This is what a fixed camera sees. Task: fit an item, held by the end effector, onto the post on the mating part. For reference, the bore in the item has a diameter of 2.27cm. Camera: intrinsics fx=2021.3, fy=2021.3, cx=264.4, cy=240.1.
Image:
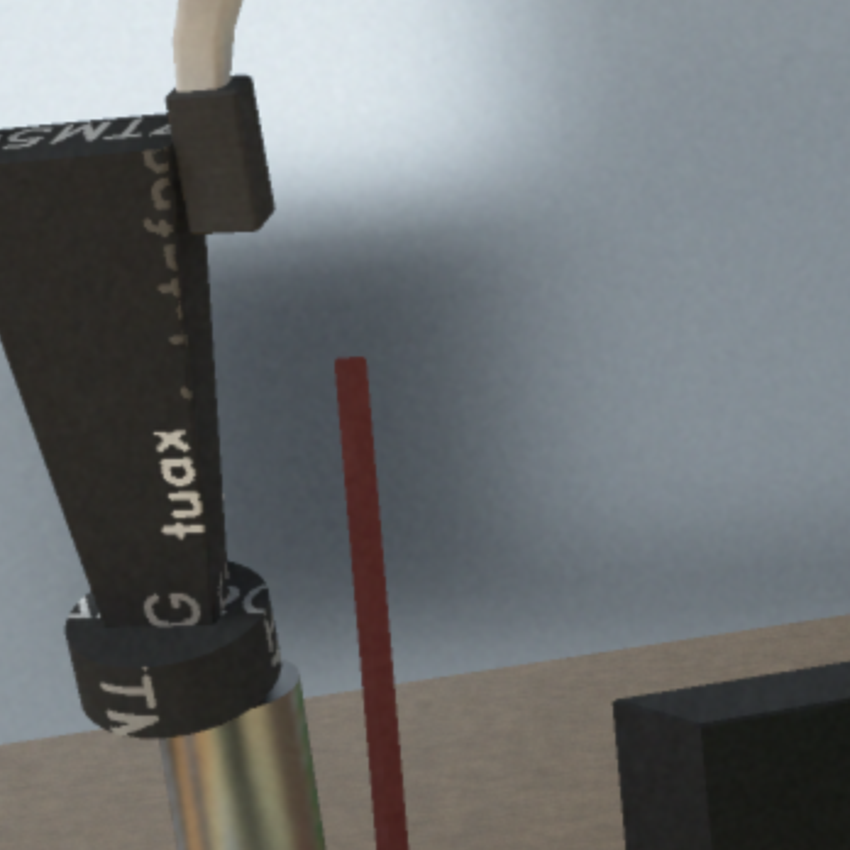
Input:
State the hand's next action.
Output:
Swing the item's back end 2 deg right and 9 deg farther from the camera, pivoting on its leading end. Shift the item 6.1 mm right and 1.8 mm farther from the camera. Then push it straight on.
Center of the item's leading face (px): (181, 680)
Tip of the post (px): (225, 684)
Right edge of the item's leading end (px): (281, 659)
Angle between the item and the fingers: 0 deg
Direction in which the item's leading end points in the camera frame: [0.16, 0.93, 0.33]
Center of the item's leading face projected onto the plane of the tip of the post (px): (184, 696)
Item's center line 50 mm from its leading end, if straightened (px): (126, 340)
